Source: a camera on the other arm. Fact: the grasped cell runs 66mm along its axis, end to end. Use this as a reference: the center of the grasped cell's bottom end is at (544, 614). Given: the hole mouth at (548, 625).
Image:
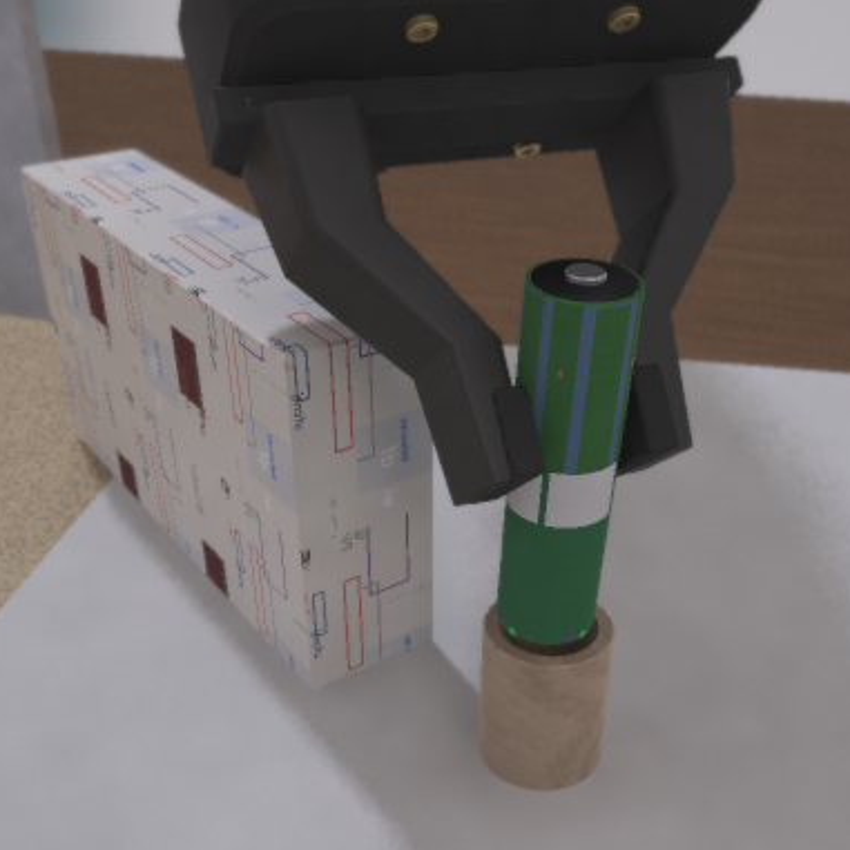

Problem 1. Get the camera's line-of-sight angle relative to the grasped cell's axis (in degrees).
52°
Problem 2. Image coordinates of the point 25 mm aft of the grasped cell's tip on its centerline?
(558, 501)
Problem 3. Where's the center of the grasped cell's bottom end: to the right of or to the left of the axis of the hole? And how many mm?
left, 0.9 mm
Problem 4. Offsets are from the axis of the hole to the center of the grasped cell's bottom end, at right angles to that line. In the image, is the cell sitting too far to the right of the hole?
No
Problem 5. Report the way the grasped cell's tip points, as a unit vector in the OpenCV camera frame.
[-0.03, 0.78, 0.62]
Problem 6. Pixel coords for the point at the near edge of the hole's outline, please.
(546, 656)
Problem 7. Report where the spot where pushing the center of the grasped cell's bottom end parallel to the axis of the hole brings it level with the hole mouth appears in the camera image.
(543, 627)
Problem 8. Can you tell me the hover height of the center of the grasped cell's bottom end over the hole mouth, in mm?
3.1 mm
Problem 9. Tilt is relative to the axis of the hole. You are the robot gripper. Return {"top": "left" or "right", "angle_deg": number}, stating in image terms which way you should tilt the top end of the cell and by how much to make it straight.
{"top": "left", "angle_deg": 2}
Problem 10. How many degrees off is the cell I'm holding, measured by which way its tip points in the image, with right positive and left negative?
-2°
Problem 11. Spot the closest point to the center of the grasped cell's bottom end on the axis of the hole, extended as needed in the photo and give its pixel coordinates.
(549, 611)
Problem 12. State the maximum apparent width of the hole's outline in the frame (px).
100 px
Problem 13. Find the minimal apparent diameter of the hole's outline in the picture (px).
60 px
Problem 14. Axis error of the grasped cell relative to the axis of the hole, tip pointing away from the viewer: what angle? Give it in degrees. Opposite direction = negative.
1
